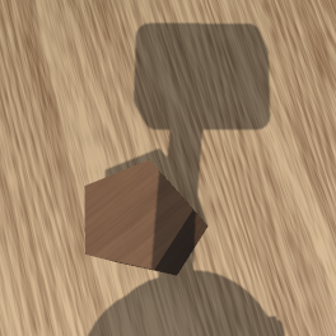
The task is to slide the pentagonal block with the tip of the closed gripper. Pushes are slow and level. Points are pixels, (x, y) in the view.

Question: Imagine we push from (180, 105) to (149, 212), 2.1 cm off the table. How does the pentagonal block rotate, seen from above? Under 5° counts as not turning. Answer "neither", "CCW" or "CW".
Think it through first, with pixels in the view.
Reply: In the view, it goes mostly down.
The center of mass is at (147, 223).
The push's line passes through the center of mass.
Pushing down, through the center of mass, slides it with almost no turn.
Answer: neither
